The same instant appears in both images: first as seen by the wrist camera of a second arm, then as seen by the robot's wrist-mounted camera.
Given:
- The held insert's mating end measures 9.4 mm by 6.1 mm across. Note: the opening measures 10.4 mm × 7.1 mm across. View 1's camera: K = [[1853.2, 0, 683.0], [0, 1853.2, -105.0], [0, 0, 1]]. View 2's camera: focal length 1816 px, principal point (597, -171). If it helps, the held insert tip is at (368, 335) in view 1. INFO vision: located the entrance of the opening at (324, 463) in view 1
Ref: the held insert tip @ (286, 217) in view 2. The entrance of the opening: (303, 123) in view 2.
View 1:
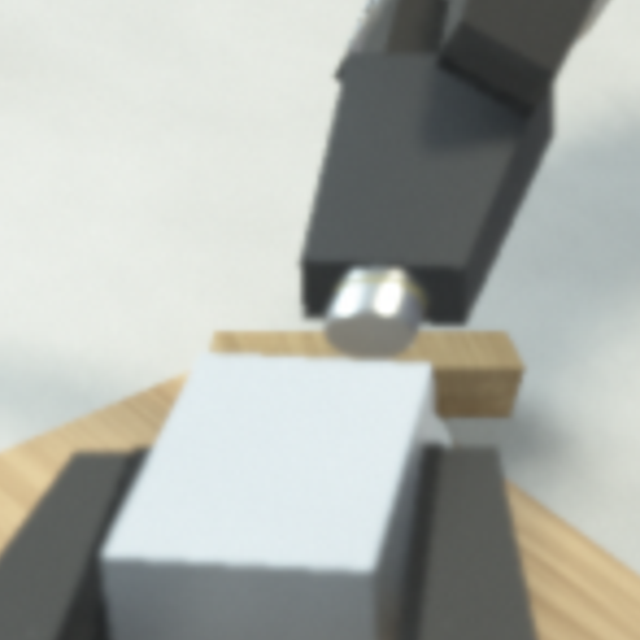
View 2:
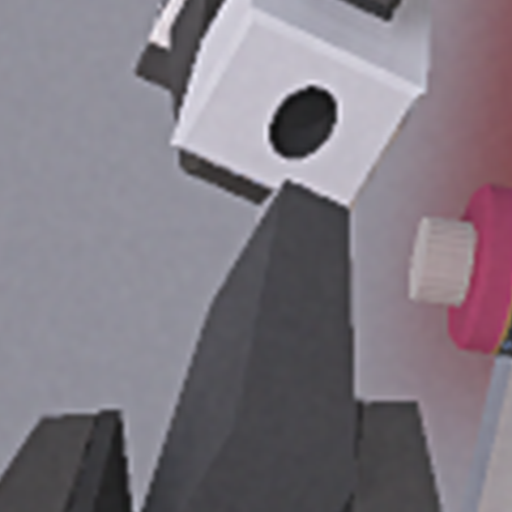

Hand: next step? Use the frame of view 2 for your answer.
It's lined up and straight, so slide it straight in.

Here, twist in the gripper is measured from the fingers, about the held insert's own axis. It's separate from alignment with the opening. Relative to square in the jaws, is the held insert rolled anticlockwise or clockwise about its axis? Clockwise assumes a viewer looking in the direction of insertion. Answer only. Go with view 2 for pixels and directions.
Clockwise

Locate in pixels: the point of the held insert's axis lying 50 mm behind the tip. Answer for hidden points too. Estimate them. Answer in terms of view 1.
(450, 98)

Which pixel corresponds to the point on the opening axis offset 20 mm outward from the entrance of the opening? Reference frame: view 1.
(369, 332)

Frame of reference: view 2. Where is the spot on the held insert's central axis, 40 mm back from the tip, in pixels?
(239, 479)

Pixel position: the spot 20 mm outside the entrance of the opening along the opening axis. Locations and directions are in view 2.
(286, 220)

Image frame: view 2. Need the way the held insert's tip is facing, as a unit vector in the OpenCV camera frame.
[-0.06, -0.35, 0.93]

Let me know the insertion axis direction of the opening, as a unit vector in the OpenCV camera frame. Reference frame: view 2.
[-0.06, -0.36, 0.93]

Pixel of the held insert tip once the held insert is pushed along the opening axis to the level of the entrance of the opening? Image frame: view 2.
(303, 123)

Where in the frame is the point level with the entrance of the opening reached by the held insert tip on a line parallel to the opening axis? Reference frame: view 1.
(324, 463)
